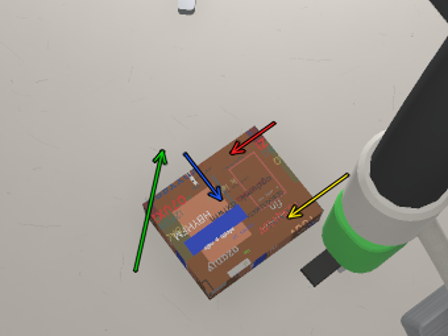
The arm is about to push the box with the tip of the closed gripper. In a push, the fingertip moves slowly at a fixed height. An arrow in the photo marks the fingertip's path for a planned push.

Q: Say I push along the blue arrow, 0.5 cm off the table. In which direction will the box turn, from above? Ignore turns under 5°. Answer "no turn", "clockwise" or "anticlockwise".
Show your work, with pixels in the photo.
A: The push goes from (185, 154) to (220, 199).
In the photo, it goes mostly down.
The center of mass is at (232, 212).
The push's line passes through the center of mass.
Pushing down, through the center of mass, slides it with almost no turn.
Answer: no turn
